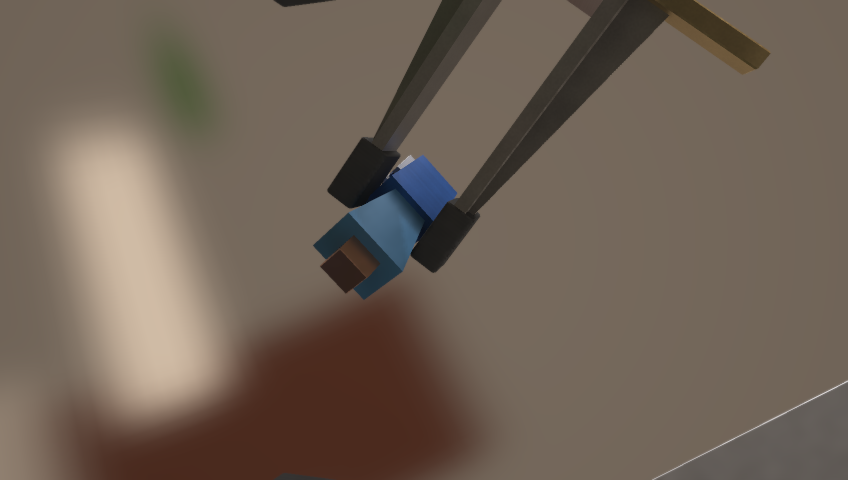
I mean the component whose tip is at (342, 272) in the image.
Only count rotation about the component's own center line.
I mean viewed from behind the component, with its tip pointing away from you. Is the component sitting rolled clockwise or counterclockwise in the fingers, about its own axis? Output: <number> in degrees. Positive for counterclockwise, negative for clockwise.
15
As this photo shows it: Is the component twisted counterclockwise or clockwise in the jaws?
Clockwise
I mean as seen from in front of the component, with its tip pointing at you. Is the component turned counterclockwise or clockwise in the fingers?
Clockwise
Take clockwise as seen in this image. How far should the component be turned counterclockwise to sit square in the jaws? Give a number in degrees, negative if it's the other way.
15
